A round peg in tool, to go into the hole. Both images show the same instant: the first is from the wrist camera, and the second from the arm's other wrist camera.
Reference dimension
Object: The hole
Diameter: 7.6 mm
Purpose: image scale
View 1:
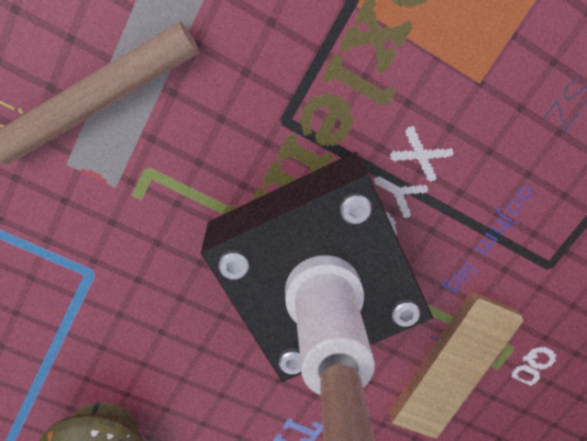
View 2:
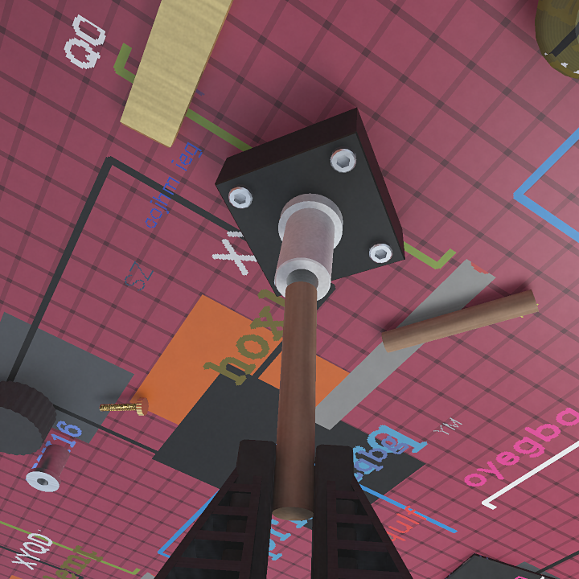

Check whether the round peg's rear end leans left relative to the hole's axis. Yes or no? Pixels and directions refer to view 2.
no

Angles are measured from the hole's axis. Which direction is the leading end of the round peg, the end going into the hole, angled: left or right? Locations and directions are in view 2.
left

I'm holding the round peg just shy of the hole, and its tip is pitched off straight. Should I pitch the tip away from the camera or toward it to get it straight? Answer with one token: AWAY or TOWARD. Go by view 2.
AWAY
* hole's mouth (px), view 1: (338, 370)
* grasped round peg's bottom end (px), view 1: (340, 383)
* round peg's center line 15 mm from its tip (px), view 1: (347, 429)
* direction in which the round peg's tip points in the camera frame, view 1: [0.02, -0.17, 0.99]
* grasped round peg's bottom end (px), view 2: (301, 291)
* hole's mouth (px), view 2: (302, 282)
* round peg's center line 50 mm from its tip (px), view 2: (293, 511)
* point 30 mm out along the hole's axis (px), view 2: (289, 371)
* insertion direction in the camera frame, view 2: [0.10, -0.59, 0.80]
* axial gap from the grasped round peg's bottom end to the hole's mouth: 3.7 mm
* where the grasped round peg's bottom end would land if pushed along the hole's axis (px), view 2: (302, 282)
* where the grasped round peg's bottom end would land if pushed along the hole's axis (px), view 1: (338, 369)

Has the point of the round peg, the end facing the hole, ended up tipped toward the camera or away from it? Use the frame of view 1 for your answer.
Away from it

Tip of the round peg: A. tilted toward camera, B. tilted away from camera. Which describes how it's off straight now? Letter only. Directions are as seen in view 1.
B

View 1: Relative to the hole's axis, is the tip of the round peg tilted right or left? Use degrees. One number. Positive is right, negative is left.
1
